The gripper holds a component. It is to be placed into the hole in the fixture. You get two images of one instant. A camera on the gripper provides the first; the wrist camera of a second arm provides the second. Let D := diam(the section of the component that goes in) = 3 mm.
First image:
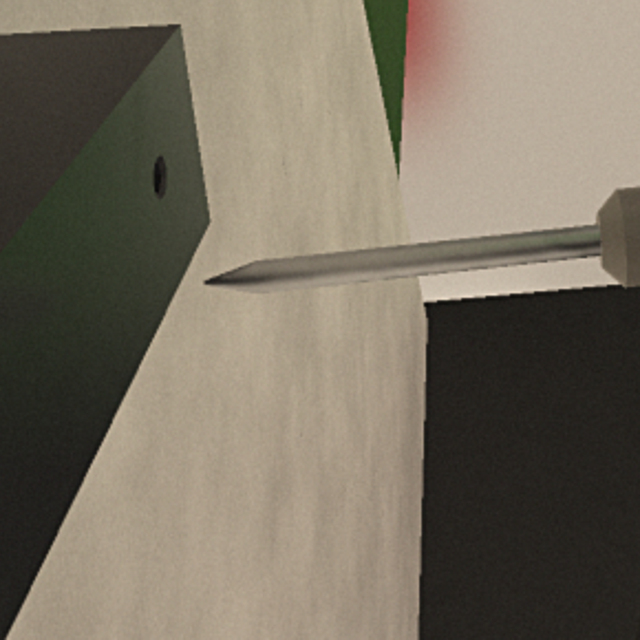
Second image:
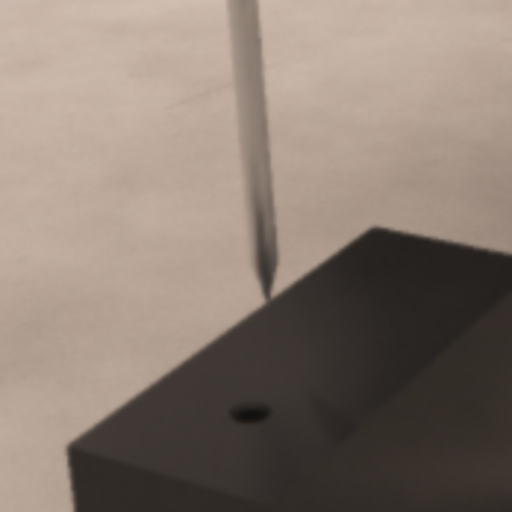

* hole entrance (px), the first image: (160, 177)
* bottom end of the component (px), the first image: (204, 282)
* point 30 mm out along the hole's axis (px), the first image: (470, 154)
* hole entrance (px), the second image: (250, 412)
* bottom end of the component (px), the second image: (267, 300)
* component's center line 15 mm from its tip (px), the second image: (256, 167)
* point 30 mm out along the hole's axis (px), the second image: (232, 126)
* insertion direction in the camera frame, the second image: [0.00, 0.88, 0.47]
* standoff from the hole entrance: 6 mm
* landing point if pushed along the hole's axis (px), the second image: (270, 353)
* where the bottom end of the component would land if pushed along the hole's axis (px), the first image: (132, 289)
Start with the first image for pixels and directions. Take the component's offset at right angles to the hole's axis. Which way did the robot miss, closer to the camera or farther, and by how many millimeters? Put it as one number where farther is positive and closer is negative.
-8 mm
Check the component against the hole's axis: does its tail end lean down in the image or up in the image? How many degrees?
1.2° up
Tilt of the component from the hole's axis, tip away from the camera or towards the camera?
towards
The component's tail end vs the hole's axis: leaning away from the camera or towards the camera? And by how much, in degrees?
2.2° away
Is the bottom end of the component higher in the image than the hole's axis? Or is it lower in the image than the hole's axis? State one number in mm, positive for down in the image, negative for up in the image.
10
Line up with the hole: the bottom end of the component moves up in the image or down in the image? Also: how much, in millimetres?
10 mm up
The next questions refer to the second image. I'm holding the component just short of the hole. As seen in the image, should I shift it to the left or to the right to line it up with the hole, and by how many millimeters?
To the left, 2 mm
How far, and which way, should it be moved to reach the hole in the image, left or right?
2 mm left
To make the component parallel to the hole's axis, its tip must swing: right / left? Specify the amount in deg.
1.4° left
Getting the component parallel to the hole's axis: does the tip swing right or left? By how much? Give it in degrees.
1.4° left
